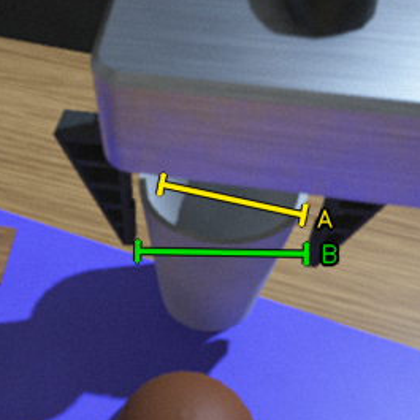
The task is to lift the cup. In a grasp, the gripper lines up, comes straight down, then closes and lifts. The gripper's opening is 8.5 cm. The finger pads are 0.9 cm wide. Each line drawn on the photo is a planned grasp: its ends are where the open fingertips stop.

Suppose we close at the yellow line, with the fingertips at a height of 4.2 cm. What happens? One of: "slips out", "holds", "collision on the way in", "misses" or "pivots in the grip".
slips out
